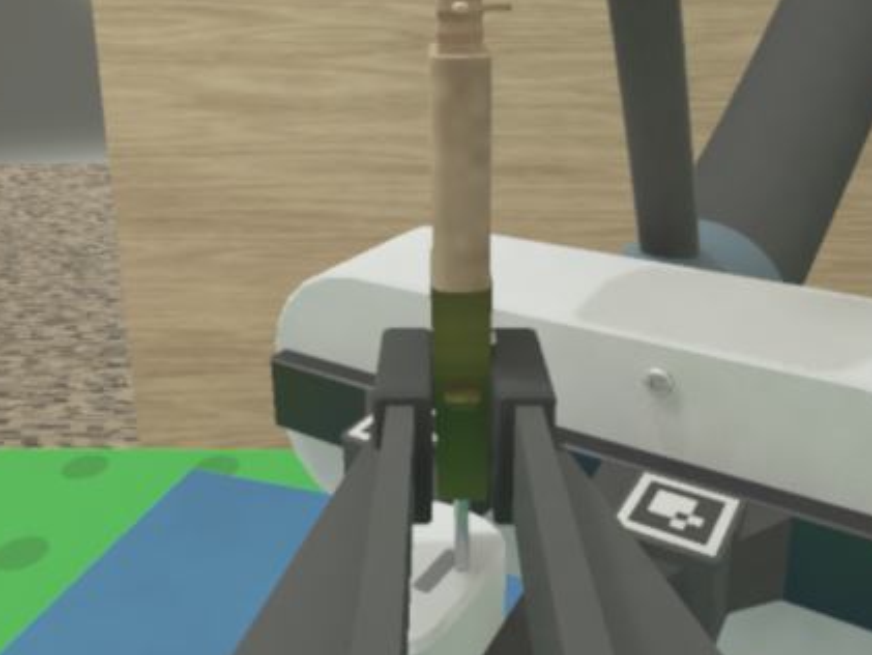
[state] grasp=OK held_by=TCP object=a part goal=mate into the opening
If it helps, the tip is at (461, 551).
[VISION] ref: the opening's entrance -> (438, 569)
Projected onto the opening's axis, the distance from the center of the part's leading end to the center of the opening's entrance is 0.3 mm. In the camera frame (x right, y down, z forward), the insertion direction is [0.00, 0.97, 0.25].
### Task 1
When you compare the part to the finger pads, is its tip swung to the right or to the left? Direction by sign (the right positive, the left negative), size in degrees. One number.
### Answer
1

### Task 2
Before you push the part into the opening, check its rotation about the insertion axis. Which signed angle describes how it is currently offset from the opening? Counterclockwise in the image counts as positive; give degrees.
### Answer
+32°

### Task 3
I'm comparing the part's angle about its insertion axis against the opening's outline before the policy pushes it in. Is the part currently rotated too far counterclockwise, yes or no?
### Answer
Yes.

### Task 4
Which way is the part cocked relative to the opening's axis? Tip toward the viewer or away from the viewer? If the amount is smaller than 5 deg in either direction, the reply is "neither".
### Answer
neither

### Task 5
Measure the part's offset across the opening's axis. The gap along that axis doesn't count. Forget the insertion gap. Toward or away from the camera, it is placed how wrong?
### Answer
Too far away from the camera

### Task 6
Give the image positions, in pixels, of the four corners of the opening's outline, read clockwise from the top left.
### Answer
(447, 546), (465, 553), (428, 594), (409, 586)

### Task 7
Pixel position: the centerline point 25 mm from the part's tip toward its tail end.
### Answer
(460, 382)

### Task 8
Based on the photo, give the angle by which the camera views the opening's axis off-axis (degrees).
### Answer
52

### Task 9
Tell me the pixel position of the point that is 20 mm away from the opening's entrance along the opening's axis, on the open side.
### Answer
(438, 431)

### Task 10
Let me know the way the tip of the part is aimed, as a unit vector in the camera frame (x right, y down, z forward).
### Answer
[0.01, 0.96, 0.28]

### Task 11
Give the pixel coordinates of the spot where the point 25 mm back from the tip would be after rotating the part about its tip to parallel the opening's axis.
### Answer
(462, 380)

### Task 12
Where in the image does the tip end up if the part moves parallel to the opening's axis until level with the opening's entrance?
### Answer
(461, 552)
